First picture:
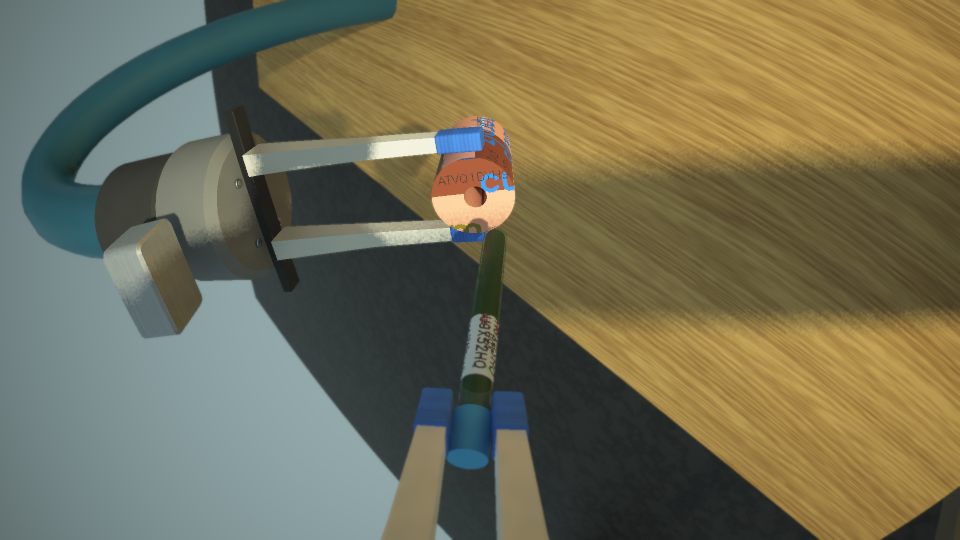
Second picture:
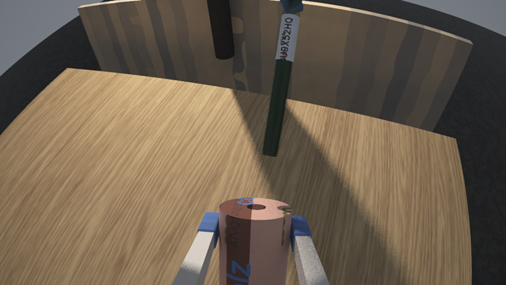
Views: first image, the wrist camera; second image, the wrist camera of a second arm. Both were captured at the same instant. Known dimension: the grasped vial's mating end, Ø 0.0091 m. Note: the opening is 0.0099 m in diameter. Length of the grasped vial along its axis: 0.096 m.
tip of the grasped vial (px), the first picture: (495, 235)
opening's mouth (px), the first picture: (475, 196)
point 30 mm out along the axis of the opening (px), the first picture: (472, 230)
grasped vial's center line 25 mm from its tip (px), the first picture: (490, 277)
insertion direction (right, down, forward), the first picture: [0.02, -0.54, 0.84]
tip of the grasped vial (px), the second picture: (269, 154)
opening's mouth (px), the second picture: (256, 206)
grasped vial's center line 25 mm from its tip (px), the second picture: (277, 105)
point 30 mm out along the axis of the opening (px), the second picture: (258, 146)
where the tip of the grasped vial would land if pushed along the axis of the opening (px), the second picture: (267, 202)
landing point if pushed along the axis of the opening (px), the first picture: (495, 206)
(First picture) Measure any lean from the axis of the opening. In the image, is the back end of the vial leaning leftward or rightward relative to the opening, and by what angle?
Leftward, 4°
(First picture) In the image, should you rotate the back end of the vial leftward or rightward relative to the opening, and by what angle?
Rightward, 4°
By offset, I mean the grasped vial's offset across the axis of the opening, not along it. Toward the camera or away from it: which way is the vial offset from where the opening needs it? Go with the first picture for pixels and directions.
Away
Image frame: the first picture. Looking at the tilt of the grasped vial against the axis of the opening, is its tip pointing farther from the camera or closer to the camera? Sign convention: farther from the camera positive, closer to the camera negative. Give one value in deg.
-7
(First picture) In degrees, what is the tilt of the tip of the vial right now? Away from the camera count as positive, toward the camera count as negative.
-7°
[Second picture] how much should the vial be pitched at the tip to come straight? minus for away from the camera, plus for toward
+5°
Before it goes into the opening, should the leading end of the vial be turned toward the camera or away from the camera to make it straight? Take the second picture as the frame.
toward
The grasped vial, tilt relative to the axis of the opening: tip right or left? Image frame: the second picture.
left
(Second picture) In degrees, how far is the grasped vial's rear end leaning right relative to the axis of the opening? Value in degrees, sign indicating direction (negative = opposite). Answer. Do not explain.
+7
